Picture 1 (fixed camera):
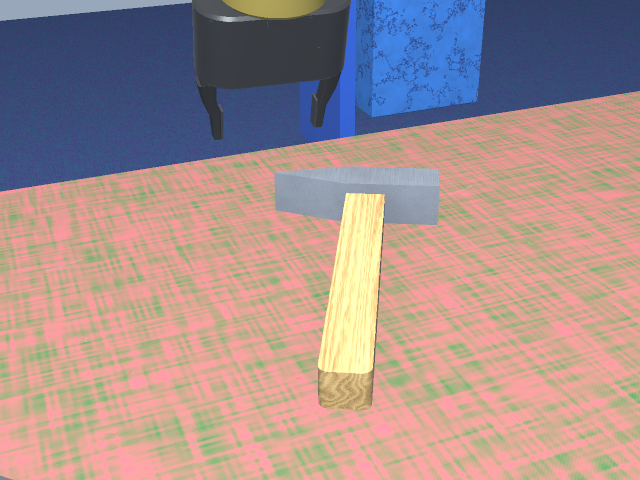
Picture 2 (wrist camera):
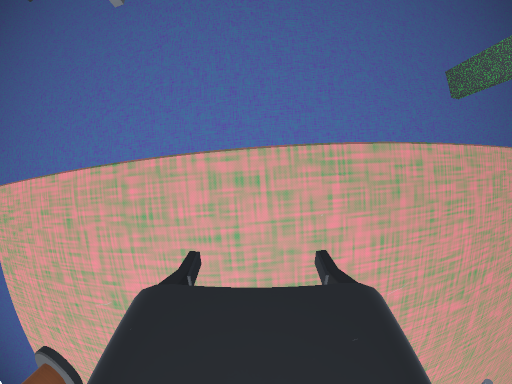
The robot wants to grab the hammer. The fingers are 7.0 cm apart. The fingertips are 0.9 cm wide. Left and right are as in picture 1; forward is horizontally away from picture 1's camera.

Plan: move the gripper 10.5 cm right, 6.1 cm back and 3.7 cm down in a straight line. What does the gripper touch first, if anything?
The hammer
